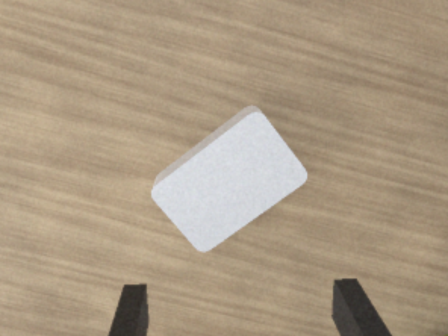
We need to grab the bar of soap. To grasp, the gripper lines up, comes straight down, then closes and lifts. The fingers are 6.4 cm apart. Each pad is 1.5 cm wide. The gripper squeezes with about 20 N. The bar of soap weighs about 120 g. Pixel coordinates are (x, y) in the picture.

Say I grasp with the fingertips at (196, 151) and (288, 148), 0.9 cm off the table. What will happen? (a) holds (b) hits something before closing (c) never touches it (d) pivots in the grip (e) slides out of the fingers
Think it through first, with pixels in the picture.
Way in: a finger hits the bar of soap at (193, 156).
Answer: b
